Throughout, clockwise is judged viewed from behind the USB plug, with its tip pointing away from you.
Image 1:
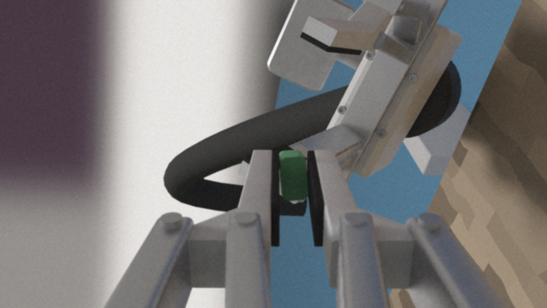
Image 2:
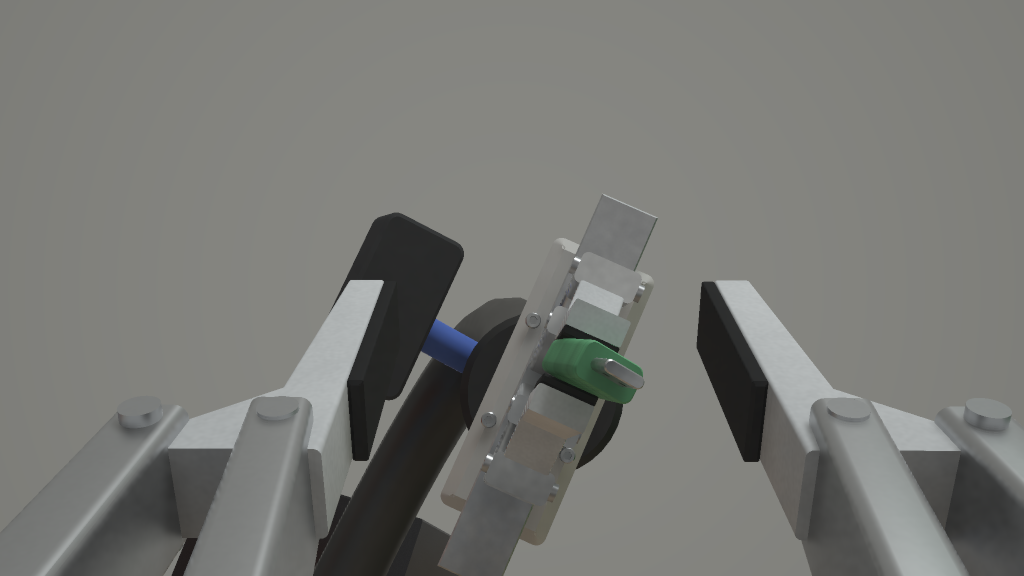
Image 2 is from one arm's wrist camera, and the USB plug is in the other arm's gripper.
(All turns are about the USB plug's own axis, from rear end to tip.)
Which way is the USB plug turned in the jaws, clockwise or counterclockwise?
Counterclockwise
